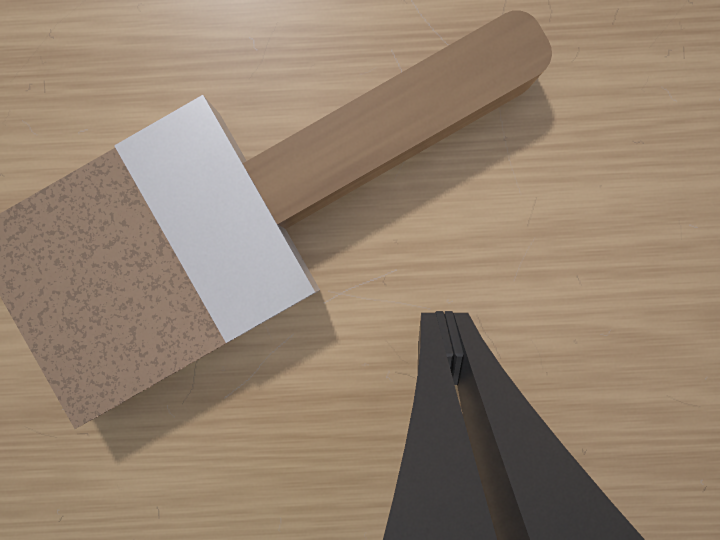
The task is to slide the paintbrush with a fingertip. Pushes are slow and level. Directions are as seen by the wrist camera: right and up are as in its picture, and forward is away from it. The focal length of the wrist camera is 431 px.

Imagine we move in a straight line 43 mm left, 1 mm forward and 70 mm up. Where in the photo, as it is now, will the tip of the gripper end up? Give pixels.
[280, 64]

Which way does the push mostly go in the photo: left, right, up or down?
up

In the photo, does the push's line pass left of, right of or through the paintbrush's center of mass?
Right of it

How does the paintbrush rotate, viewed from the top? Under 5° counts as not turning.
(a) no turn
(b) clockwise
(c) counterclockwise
c
